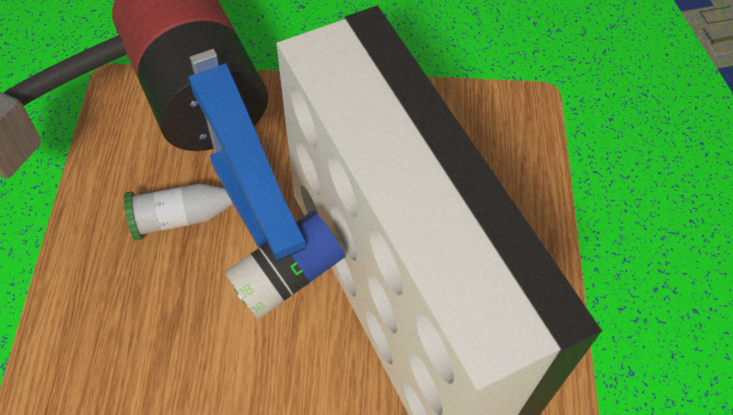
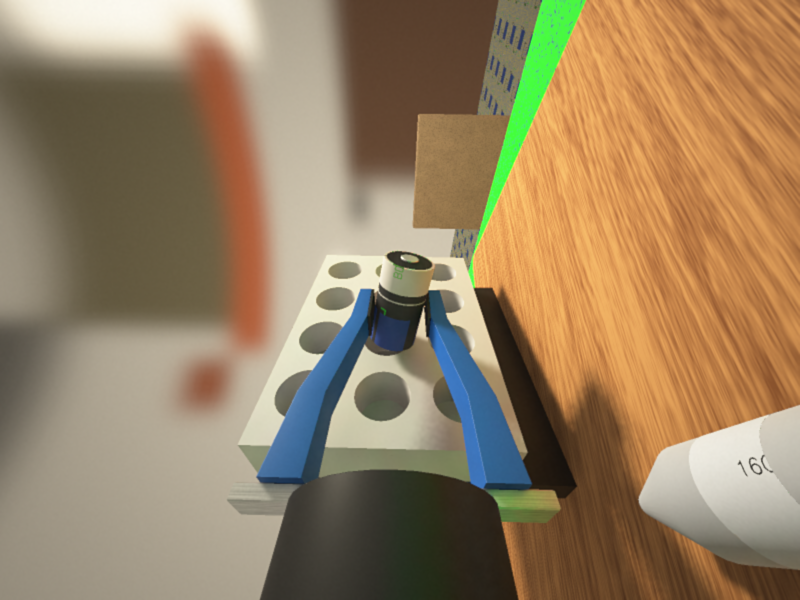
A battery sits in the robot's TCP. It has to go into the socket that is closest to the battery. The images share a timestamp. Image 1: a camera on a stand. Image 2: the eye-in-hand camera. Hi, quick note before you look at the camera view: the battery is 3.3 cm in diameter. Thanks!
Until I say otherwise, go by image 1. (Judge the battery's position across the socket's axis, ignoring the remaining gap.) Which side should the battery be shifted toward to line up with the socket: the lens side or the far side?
the lens side

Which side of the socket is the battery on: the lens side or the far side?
the far side

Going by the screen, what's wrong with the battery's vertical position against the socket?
It's high

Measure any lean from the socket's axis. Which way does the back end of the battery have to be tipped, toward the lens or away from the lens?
Toward the lens

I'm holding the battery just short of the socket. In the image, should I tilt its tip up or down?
Down
